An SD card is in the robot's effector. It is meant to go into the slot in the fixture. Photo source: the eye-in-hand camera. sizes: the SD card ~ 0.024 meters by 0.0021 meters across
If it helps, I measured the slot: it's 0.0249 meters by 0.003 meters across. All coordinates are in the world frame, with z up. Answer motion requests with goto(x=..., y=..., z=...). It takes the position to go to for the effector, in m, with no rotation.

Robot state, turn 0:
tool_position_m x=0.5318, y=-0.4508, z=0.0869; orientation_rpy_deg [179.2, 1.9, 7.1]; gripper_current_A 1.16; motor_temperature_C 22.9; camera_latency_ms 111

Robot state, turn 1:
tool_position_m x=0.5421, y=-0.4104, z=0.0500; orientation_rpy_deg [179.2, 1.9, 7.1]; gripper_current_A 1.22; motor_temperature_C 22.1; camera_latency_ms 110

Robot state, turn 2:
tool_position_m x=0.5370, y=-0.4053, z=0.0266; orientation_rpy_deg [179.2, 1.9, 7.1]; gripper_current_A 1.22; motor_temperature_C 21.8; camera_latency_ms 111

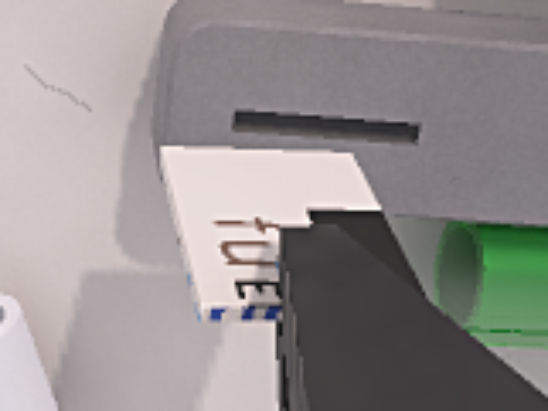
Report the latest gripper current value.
1.22 A
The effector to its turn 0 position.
goto(x=0.5318, y=-0.4508, z=0.0869)
